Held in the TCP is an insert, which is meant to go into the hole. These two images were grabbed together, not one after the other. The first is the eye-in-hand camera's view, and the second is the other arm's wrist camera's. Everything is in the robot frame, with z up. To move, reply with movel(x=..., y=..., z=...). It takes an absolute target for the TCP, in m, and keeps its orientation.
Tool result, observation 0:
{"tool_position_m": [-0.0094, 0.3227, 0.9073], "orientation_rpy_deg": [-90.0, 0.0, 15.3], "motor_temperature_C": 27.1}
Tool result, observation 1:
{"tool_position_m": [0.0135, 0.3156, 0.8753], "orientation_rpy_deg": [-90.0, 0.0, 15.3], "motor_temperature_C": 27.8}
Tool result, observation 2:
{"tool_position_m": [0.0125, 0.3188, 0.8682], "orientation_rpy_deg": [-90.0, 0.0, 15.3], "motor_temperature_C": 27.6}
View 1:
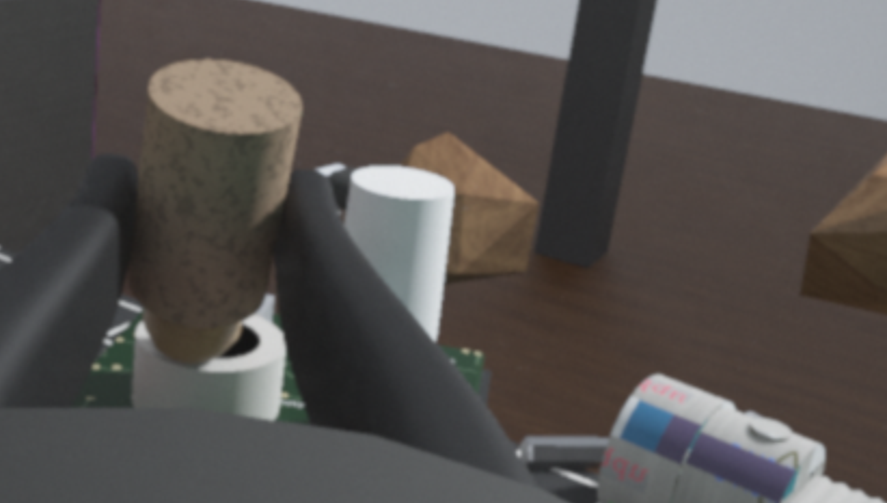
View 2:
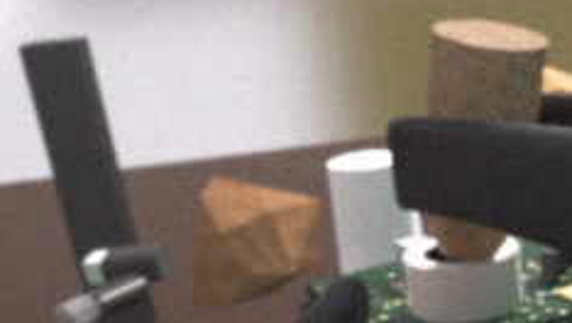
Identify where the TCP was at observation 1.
[0.0135, 0.3156, 0.8753]
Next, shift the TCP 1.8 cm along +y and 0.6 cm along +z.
movel(x=0.0125, y=0.3368, z=0.8742)
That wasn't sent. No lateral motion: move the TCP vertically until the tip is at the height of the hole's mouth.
movel(x=0.0125, y=0.3188, z=0.8658)
